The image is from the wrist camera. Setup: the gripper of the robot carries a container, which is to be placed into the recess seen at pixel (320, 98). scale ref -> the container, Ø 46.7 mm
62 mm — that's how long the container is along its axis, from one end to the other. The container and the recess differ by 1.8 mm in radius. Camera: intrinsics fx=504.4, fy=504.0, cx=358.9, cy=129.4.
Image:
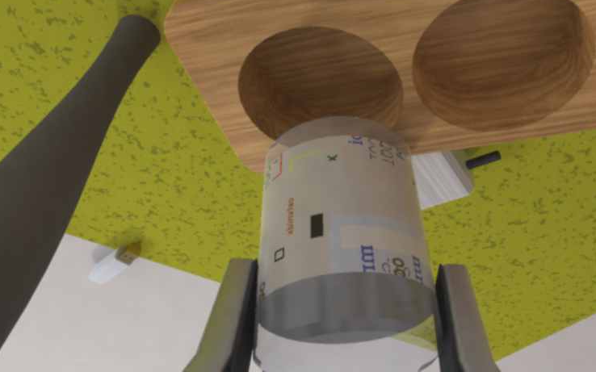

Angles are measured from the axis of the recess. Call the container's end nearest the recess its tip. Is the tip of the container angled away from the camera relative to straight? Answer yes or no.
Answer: no
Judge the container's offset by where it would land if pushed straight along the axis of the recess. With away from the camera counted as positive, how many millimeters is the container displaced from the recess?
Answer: 20 mm
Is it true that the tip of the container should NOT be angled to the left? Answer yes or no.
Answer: yes
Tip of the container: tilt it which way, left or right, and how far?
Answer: 7° to the right
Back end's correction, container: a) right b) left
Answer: b
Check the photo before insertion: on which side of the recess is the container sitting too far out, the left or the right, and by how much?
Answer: The right, 8 mm
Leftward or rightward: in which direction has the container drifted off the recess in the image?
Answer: Rightward
